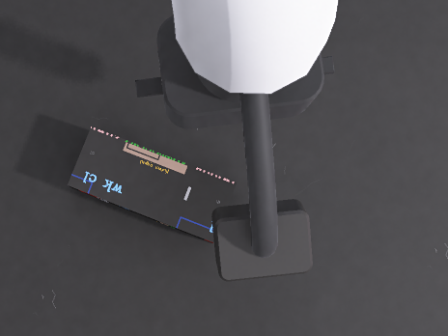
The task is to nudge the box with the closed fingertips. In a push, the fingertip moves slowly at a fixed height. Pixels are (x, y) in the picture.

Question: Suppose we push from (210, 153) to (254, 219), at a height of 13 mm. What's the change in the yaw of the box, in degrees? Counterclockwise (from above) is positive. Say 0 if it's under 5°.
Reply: -14
